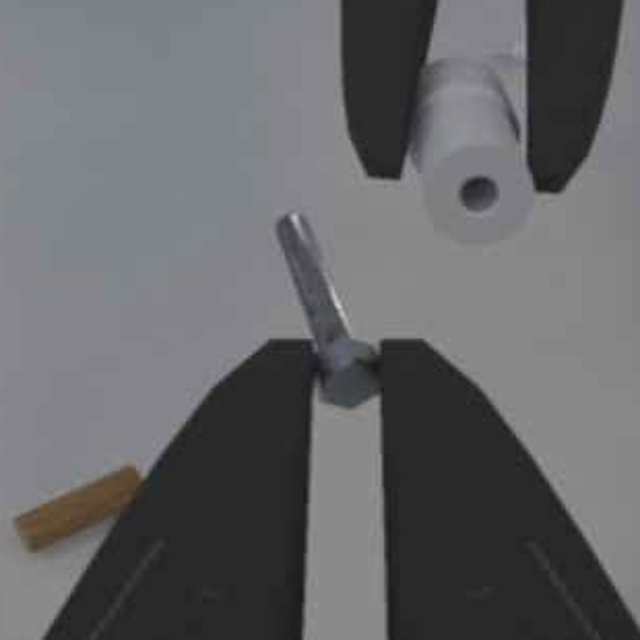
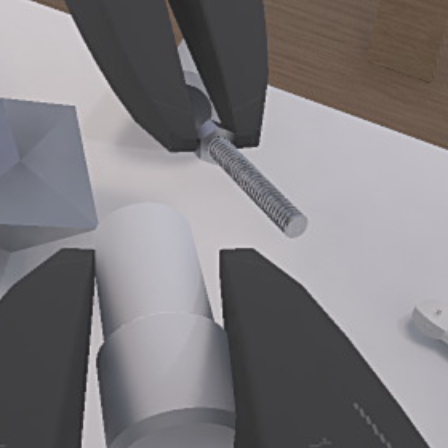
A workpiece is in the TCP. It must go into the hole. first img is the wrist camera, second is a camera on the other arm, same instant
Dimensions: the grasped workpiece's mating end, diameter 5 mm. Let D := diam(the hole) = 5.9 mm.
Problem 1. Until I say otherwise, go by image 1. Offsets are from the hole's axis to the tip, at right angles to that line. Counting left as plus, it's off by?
28 mm
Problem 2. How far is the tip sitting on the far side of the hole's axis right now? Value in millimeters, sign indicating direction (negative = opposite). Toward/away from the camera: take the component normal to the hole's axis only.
+1
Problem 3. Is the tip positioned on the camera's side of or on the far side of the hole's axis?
far side
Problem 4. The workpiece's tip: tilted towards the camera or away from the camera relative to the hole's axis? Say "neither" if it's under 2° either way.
towards
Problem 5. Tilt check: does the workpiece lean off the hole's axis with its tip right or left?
left
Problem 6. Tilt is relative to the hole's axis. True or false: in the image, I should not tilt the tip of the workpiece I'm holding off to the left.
True
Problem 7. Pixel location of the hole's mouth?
(479, 196)
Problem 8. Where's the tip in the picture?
(291, 225)
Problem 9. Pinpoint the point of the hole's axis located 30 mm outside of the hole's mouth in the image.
(505, 291)
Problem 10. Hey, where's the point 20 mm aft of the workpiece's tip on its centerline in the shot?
(321, 306)
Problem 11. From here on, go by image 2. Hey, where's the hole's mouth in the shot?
(141, 240)
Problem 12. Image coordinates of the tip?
(297, 227)
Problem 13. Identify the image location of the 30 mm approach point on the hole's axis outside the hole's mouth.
(122, 133)
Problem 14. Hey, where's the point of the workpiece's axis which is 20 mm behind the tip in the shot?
(244, 174)
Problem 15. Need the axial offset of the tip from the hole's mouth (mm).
3
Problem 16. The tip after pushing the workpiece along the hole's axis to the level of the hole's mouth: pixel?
(302, 240)
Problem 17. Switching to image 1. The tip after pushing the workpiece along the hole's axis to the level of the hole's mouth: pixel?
(292, 215)
